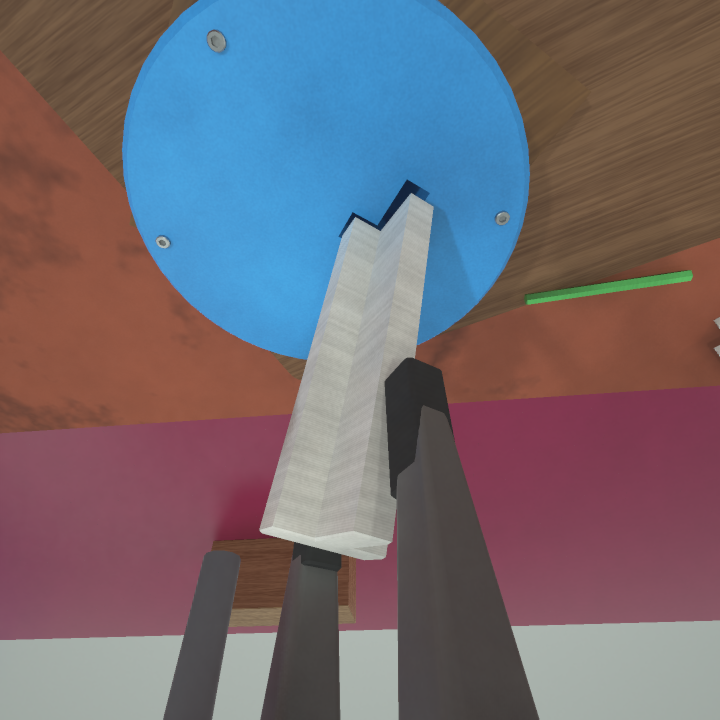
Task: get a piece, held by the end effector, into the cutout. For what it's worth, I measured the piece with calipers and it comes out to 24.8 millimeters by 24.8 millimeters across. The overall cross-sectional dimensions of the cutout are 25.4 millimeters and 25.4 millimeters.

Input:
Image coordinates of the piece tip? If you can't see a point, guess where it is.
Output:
[398, 227]
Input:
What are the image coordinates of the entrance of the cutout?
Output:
[394, 222]
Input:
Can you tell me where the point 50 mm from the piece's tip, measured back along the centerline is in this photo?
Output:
[371, 371]
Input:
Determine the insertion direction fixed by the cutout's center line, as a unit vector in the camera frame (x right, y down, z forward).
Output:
[0.00, -0.71, 0.71]
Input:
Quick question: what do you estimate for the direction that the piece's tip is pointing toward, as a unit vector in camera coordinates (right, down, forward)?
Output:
[0.17, -0.83, 0.52]
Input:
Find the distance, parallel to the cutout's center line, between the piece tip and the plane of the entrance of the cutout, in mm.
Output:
5.0 mm
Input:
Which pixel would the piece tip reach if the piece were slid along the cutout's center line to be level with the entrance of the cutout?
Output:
[396, 219]
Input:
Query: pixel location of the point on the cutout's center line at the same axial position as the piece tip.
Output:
[395, 230]
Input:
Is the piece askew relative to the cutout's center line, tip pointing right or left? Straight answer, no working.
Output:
right
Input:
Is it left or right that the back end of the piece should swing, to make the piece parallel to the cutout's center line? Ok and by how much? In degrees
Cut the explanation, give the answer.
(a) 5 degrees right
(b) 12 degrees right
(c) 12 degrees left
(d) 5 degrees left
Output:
b
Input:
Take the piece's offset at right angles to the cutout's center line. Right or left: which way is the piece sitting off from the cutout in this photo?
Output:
right
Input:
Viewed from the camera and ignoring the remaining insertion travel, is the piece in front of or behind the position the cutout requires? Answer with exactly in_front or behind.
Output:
in_front
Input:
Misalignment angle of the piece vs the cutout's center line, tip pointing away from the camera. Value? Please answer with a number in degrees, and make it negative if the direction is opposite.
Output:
-11
